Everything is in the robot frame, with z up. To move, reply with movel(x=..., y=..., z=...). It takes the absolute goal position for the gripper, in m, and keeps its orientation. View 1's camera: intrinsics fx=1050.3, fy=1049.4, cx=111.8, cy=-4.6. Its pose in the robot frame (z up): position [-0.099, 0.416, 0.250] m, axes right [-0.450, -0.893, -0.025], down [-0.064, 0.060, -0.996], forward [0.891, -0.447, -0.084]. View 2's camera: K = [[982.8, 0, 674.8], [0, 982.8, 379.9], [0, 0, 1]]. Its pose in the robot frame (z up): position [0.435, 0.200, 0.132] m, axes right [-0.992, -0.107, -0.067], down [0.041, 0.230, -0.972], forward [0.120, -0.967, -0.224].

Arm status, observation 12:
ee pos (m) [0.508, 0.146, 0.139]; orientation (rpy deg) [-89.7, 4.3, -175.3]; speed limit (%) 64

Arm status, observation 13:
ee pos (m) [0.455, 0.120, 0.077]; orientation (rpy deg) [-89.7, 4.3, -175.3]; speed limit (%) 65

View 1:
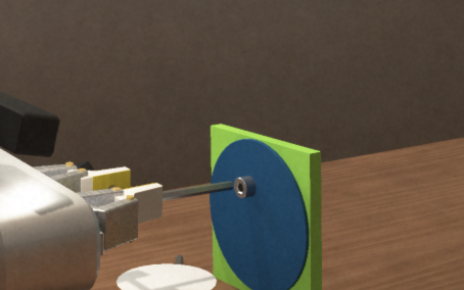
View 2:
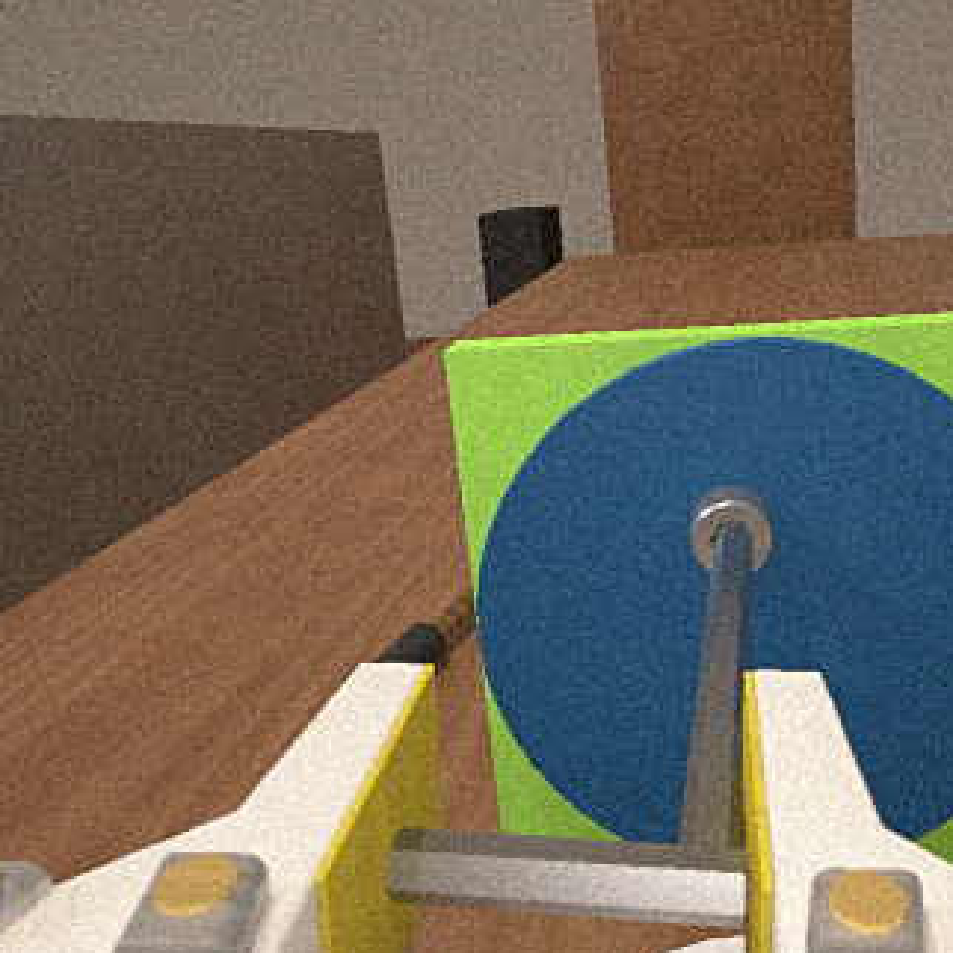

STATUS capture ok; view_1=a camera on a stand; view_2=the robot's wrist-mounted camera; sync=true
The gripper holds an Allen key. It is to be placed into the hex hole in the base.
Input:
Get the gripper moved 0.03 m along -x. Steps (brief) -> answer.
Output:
Now at [0.455, 0.120, 0.077]
Move by [-0.030, 0.000, 0.000]
x: 0.455 - 0.030 = 0.425
y: 0.120 + 0.000 = 0.120
z: 0.077 + 0.000 = 0.077
Answer: movel(x=0.425, y=0.120, z=0.077)
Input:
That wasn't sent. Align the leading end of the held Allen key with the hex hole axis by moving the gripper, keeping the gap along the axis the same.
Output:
movel(x=0.455, y=0.120, z=0.074)
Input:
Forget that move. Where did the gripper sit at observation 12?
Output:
[0.508, 0.146, 0.139]
